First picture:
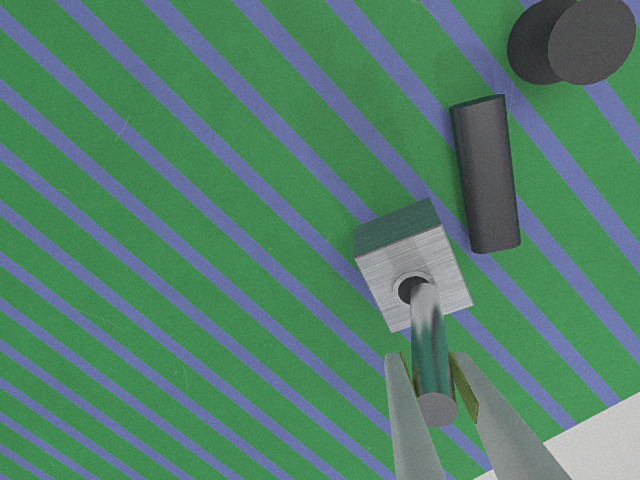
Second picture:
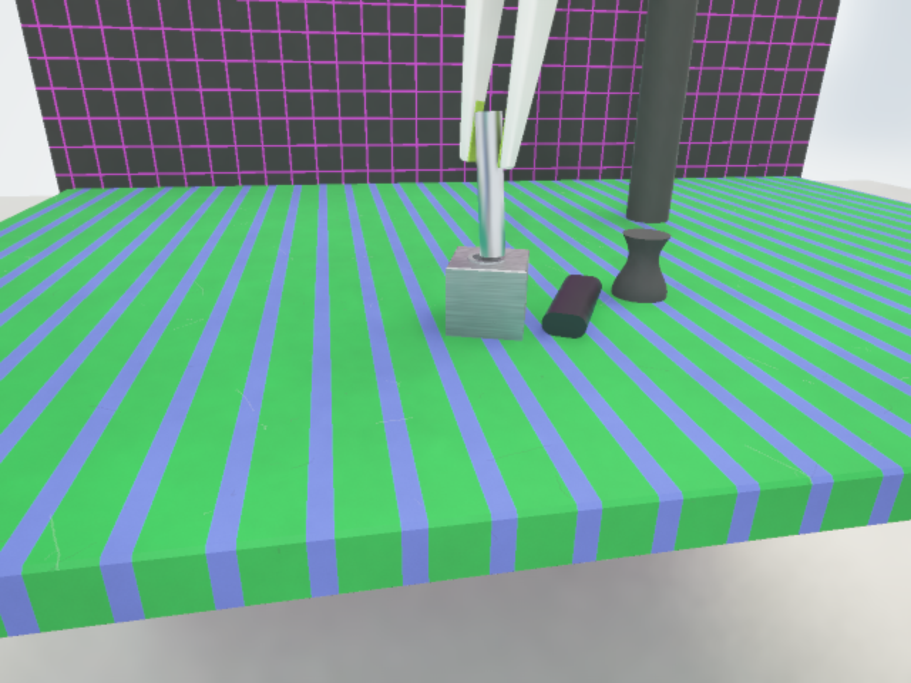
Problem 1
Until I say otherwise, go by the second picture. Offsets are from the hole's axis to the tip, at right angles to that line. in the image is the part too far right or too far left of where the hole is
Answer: too far right
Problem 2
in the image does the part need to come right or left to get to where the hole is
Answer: left
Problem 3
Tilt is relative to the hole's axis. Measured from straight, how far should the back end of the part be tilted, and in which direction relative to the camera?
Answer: 4°, toward the camera
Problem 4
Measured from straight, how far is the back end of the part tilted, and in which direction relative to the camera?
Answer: 4°, away from the camera
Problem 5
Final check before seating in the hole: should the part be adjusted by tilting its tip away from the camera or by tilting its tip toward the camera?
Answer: It should be adjusted by tilting its tip 4° away from the camera.
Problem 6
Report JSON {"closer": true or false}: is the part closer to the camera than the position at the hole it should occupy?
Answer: {"closer": true}
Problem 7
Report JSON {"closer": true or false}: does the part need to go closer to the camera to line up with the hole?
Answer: {"closer": false}
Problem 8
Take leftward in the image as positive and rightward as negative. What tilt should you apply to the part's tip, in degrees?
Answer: 4°
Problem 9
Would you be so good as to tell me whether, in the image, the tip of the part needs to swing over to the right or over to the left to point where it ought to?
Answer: It needs to swing 4° over to the left.
